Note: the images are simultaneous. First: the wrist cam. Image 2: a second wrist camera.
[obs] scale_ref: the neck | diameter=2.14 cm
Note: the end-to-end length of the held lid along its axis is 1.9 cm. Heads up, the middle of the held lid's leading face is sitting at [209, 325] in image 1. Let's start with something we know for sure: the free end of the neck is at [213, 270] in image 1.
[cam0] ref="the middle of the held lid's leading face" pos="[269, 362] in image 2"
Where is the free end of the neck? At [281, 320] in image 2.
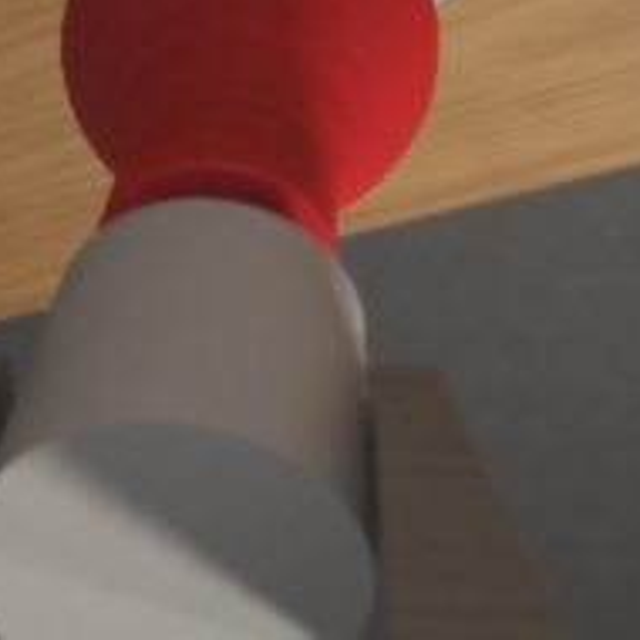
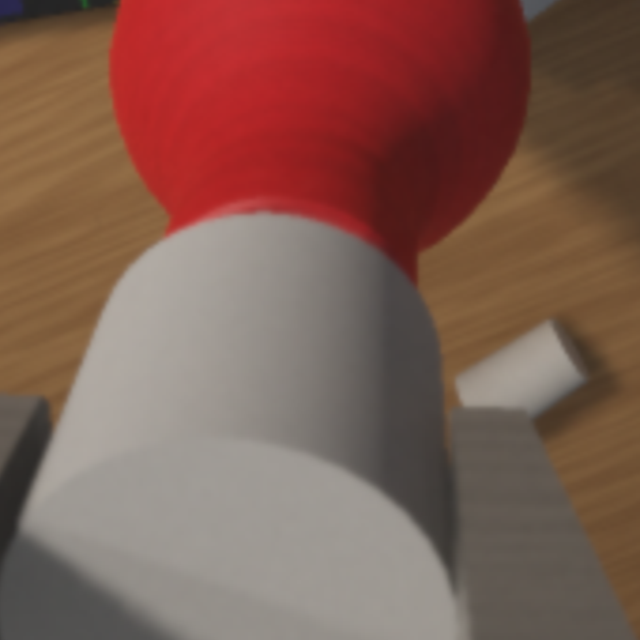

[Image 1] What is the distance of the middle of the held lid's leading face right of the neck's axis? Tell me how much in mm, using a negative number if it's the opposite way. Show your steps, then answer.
Leading end at [209, 325], neck at [213, 270]
Gap along the axis ≈ 5.2 mm
Pushed straight on, it lands at [216, 279]
Its miss has a component of 4.4 px right
Scale that way ≈ 11.56 px/mm
Offset = 4.4 / 11.56 = 0.4 mm
=> +0.4
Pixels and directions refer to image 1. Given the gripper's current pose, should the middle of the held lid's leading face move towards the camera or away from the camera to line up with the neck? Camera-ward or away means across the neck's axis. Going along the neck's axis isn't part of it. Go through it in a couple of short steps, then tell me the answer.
Image 1: leading end at [209, 325], neck at [213, 270]
Image 2: leading end at [269, 362], neck at [281, 320]
Let g be the gap along the axis, d the offset away from image 1's camera, and s the offset to the right in image 1
s ≈ 0.4 mm
In image 1 it looks 4.1 mm out along the axis: 0.66 g + 0.75 d = 4.1
In image 2 it looks 2.8 mm out along the axis: 0.66 g - 0.75 d = 2.8
Solving: g = 5.2 mm, d = 0.9 mm
=> Towards
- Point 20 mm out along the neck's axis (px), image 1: [176, 491]
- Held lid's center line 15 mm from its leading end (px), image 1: [179, 508]
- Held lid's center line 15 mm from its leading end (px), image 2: [238, 554]
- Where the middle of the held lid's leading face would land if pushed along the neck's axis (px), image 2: [277, 310]
